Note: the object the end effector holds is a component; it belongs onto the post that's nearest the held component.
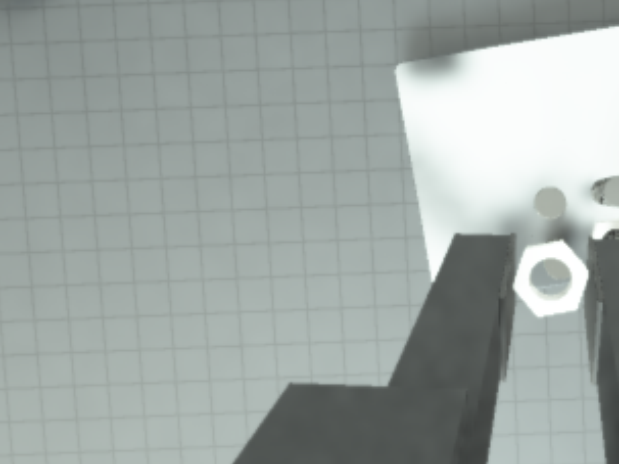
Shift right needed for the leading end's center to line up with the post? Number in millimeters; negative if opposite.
+3.6

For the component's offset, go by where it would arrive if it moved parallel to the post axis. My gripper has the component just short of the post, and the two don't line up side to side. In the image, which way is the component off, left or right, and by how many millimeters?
Left, 3.6 mm

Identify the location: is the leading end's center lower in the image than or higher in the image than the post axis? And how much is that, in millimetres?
0.6 mm higher
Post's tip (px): [560, 263]
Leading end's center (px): [550, 274]
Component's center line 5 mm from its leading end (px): [550, 277]
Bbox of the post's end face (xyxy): [544, 247, 576, 279]
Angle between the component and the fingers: 21 degrees

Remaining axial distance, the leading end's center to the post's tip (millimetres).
Can't tell exactly from nearly end-on: probably 9 to 25 mm. A look from the side would help.
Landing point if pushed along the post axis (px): [548, 261]
